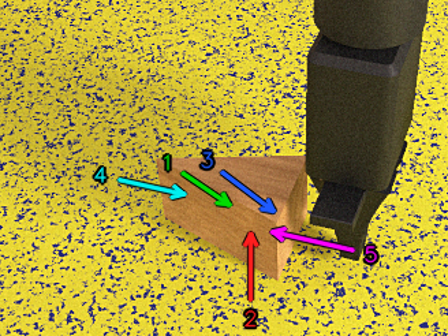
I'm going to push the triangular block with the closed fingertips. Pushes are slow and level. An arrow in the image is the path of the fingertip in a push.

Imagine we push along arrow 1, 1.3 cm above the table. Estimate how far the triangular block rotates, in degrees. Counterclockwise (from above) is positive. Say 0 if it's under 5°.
30
